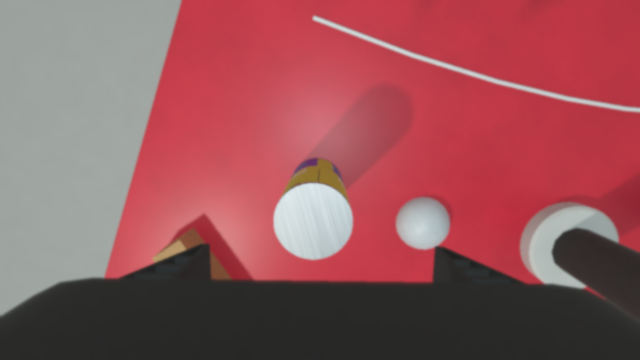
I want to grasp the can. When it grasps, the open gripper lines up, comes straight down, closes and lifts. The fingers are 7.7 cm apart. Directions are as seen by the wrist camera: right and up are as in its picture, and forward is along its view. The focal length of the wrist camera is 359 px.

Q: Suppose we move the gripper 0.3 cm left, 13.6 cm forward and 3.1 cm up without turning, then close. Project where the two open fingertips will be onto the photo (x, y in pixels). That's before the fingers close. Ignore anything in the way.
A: (263, 176) and (369, 178)

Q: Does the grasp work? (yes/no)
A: no
